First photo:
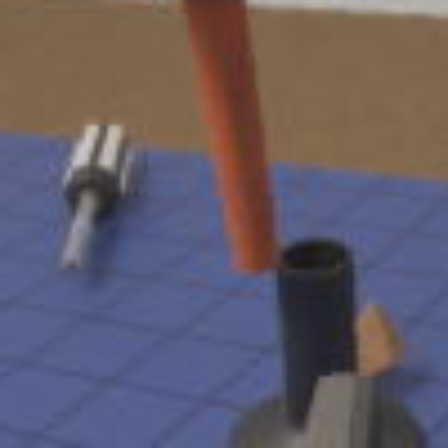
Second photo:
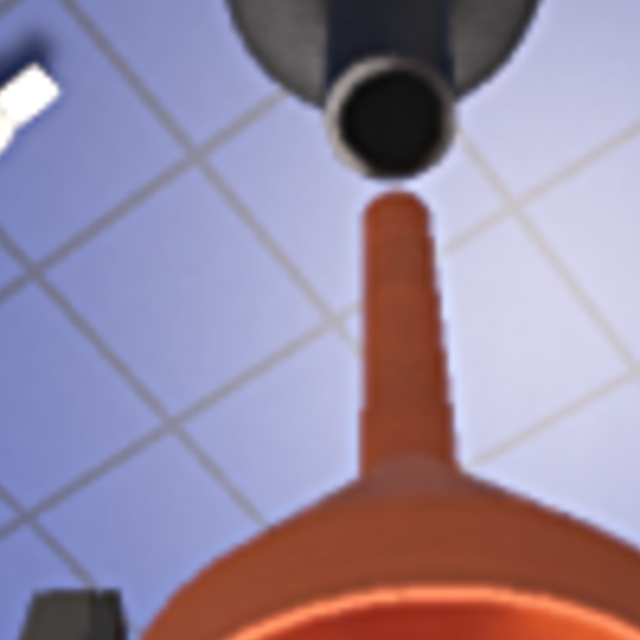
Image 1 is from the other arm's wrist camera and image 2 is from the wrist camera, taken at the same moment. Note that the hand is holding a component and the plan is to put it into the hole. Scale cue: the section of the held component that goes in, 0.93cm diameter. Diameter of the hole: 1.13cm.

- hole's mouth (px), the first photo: [314, 256]
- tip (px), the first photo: [258, 262]
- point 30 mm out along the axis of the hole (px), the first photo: [303, 88]
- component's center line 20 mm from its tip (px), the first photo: [240, 154]
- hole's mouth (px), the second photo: [391, 120]
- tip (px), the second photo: [396, 220]
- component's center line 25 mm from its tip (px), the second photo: [403, 360]
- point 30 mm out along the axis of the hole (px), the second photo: [398, 264]
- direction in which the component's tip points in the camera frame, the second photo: [0.02, -0.71, 0.70]
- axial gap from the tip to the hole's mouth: 1.8 mm
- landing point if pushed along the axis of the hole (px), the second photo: [395, 212]
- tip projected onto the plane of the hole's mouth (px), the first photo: [259, 271]
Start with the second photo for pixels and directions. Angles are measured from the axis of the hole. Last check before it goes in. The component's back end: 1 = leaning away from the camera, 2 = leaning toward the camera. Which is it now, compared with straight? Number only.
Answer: 1
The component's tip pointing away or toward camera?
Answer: toward
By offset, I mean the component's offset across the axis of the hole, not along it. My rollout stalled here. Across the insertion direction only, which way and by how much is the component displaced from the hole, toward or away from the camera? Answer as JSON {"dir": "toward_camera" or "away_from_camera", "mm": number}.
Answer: {"dir": "away_from_camera", "mm": 10.4}
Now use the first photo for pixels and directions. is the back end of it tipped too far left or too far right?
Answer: left
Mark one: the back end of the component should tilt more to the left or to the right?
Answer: right
